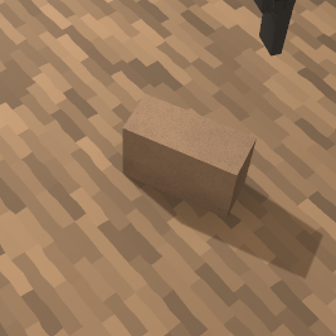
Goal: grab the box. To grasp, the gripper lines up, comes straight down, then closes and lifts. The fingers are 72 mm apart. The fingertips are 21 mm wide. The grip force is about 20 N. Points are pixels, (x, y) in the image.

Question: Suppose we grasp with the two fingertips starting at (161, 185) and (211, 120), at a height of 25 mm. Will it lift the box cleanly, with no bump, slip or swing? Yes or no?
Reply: Yes
